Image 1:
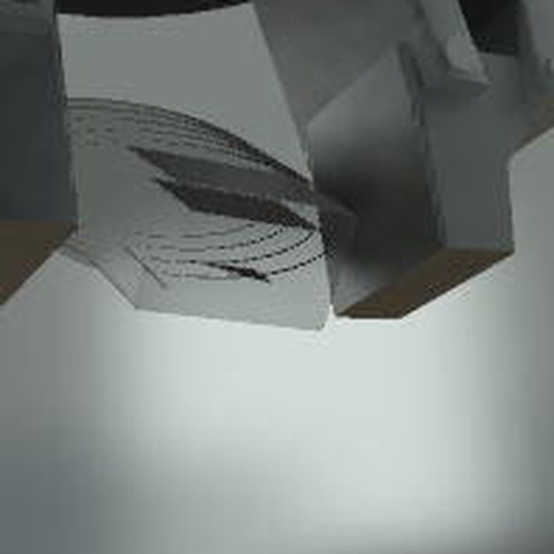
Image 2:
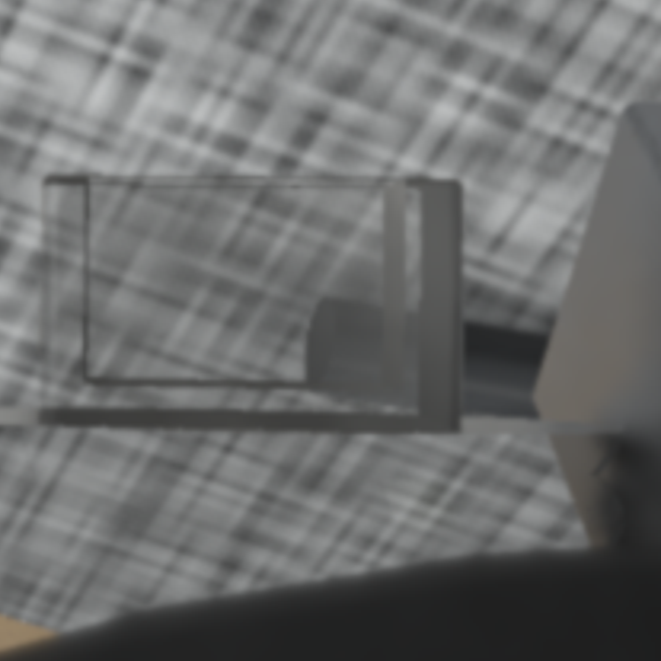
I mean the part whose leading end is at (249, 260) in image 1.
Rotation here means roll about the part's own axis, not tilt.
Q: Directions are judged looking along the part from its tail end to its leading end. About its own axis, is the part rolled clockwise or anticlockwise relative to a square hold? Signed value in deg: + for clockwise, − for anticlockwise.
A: -5
